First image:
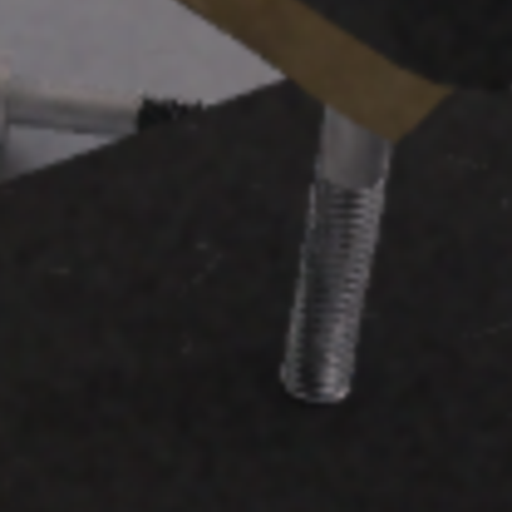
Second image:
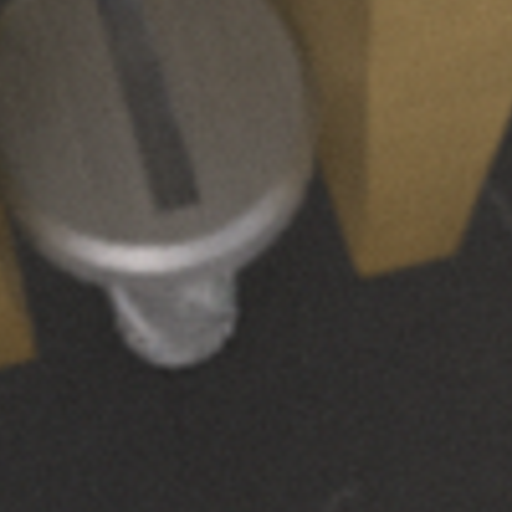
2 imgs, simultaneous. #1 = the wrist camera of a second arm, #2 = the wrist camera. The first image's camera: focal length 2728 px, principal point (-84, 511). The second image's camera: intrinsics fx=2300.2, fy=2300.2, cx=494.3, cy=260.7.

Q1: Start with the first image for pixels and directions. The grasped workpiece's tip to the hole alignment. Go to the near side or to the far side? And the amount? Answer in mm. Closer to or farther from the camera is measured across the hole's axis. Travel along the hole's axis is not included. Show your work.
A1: Tip at (315, 384), hole at (314, 385)
Gap along the axis ≈ 0.2 mm
Pushed straight in, it lands at (314, 385)
Its miss has a component of 0.2 px to the near side
Scale that way ≈ 6.69 px/mm
Offset = 0.2 / 6.69 = 0.0 mm
So: 0.0 mm

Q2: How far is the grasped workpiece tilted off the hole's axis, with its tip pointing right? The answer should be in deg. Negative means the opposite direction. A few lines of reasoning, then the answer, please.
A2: Tip at (315, 384)
20 mm back along its center line: (348, 190)
If it were straight, that would be at (347, 190)
The difference has a component of 0.3 px right
At about 12.07 px/mm, that's 0.3 / 12.07 = 0.0 mm
Its top leans asin(0.0 / 20) = 0° that way
So: 0
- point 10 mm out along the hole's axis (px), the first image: (330, 291)
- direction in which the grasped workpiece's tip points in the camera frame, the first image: [-0.05, 0.77, 0.63]
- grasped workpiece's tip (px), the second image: (176, 309)
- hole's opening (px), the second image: (176, 310)
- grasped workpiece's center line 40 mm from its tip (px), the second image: (149, 109)
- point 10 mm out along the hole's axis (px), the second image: (171, 273)
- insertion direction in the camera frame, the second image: [-0.11, 0.19, 0.98]
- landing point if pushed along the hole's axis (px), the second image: (176, 309)
